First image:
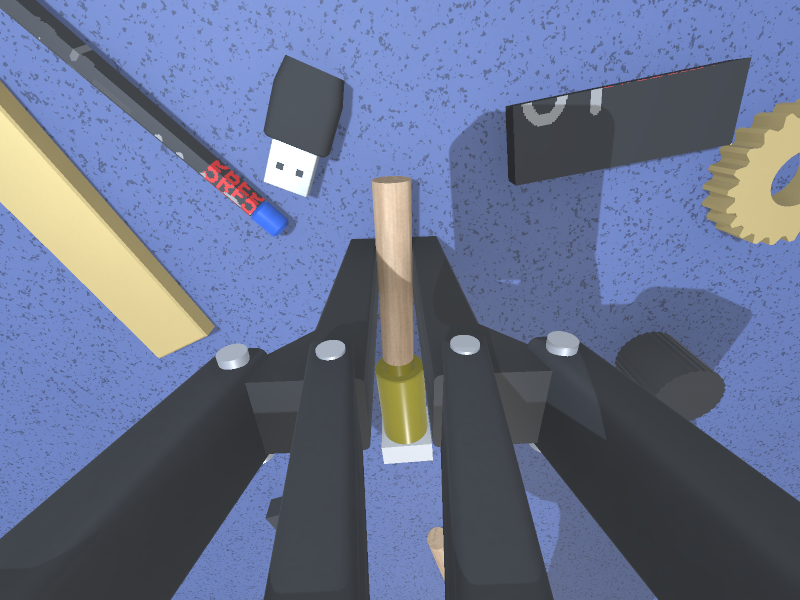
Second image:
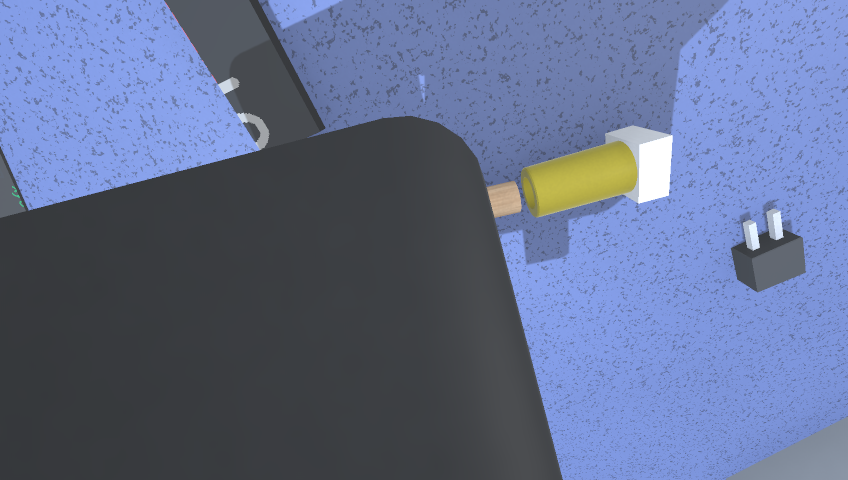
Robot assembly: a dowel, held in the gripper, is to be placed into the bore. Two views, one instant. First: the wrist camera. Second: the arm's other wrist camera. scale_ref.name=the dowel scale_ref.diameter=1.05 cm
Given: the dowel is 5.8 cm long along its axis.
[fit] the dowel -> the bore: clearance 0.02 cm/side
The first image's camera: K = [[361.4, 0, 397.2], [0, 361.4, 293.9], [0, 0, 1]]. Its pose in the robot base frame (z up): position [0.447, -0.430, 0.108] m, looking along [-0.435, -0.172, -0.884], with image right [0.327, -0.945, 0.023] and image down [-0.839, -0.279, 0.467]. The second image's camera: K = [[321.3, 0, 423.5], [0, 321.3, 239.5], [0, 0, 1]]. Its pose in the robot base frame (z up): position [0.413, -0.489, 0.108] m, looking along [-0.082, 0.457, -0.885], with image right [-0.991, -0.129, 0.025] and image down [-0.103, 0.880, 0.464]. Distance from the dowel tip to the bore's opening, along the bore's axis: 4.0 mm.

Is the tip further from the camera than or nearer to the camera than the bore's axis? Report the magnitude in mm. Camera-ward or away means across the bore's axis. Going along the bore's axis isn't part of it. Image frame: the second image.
further, 0.1 mm
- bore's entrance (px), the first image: (399, 365)
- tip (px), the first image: (398, 356)
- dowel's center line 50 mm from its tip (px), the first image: (392, 210)
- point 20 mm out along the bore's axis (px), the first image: (394, 316)
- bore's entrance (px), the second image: (528, 193)
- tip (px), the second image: (516, 196)
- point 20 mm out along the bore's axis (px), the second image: (469, 210)
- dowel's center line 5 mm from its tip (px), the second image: (501, 200)
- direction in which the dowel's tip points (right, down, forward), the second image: [0.97, -0.22, -0.09]
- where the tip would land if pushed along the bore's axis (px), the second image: (528, 193)
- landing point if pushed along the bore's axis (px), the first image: (399, 365)
